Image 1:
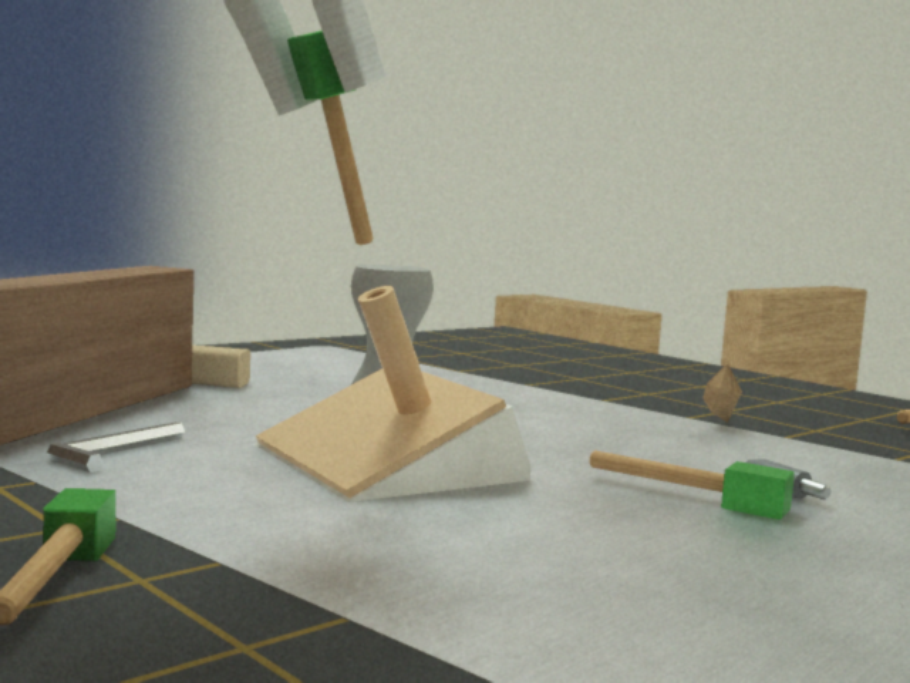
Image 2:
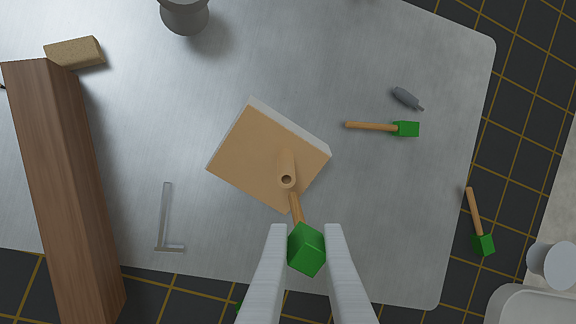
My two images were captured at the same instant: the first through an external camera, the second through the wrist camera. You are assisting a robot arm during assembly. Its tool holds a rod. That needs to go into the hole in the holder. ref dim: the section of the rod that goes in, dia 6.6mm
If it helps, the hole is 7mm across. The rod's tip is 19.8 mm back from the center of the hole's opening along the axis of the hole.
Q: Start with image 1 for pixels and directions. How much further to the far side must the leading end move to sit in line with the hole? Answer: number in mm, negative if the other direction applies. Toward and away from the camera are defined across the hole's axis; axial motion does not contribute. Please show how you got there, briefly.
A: Image 1: leading end at [365, 243], hole at [375, 293]
Image 2: leading end at [292, 195], hole at [286, 180]
Let g be the gap along the axis, d the offset away from image 1's camera, and s the offset to the right in image 1
s ≈ 2.3 mm
In image 1 it looks 18.0 mm out along the axis: 0.96 g + 0.28 d = 18.0
In image 2 it looks 10.4 mm out along the axis: 0.44 g - 0.78 d - 0.45 s = 10.4
Solving: g = 19.8 mm, d = -3.5 mm
Answer: 3.5
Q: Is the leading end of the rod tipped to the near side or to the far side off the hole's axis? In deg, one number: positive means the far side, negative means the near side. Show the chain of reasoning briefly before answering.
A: If it were straight, the rod would be seen about 76° from end-on
It's seen about 78° from end-on
Its tail end leans 78 - 76 = 2° to the far side, so its leading end points to the near side
Answer: -2
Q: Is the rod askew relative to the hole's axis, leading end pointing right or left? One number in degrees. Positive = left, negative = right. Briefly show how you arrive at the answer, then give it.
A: Leading end at [365, 243]
50 mm back along its center line: [331, 101]
If it were straight, that would be at [317, 105]
The difference has a component of 13.9 px right
At about 2.97 px/mm, that's 13.9 / 2.97 = 4.7 mm
Its tail end leans asin(4.7 / 50) = 5° that way, so its leading end points left
Answer: 5
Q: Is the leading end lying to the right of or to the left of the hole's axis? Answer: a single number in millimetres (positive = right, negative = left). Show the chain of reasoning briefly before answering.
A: Leading end at [365, 243], hole at [375, 293]
Gap along the axis ≈ 19.8 mm
Pushed straight in, it lands at [382, 294]
Its miss has a component of 6.5 px right
Scale that way ≈ 2.78 px/mm
Offset = 6.5 / 2.78 = 2.3 mm
Answer: 2.3
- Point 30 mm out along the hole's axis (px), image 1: [348, 216]
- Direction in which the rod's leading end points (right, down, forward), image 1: [0.20, 0.93, 0.31]
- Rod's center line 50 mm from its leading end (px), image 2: [302, 235]
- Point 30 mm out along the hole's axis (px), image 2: [287, 200]
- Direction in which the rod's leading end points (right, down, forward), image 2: [-0.10, -0.30, 0.95]
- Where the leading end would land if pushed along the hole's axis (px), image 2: [291, 182]
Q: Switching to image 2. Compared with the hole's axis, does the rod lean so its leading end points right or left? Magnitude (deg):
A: Left, 4 degrees
